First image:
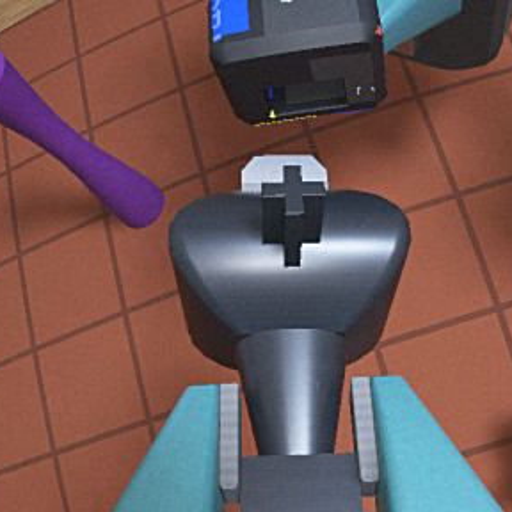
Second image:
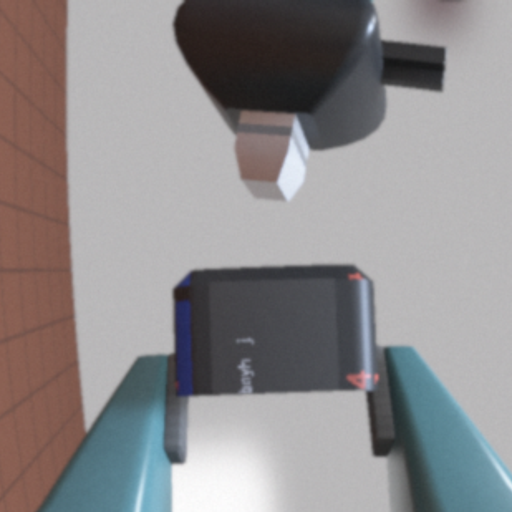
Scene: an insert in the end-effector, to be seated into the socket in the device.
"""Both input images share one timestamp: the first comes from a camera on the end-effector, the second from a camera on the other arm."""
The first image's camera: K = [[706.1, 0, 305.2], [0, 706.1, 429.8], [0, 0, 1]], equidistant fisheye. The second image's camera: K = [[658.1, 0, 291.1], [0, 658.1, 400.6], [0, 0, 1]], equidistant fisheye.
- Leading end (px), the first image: (282, 166)
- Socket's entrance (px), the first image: (305, 97)
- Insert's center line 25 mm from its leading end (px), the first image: (288, 294)
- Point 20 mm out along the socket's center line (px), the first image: (315, 195)
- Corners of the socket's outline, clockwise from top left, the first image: (261, 90), (342, 78), (346, 105), (271, 116)
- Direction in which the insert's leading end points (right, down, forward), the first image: [-0.05, -0.95, 0.32]
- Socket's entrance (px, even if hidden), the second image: (246, 282)
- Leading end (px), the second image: (265, 190)
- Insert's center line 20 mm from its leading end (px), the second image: (287, 78)
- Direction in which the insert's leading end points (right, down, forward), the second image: [-0.16, 0.99, 0.01]
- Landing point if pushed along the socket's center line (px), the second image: (268, 287)
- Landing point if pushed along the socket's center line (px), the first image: (276, 92)
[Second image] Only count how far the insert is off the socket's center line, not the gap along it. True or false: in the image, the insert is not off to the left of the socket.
True
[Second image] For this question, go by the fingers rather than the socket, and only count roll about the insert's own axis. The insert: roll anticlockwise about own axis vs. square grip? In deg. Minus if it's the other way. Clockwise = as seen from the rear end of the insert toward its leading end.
-2.8
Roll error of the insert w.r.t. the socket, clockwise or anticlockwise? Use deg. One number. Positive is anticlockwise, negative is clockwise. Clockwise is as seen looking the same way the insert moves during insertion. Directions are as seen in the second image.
-11.4
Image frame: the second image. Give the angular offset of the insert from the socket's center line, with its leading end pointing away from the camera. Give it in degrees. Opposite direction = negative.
0.0
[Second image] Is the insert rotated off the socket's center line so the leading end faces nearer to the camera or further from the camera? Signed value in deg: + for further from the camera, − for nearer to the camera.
0.0
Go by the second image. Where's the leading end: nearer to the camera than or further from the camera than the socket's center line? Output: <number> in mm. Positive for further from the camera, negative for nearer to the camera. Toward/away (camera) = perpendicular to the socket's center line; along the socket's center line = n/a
4.7
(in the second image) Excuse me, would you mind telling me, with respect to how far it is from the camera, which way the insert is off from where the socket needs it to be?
Too far from the camera
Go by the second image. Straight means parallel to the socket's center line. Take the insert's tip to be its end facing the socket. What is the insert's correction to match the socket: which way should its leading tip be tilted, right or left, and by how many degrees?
Right, 11.6 degrees
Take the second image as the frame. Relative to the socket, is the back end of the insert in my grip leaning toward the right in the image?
Yes
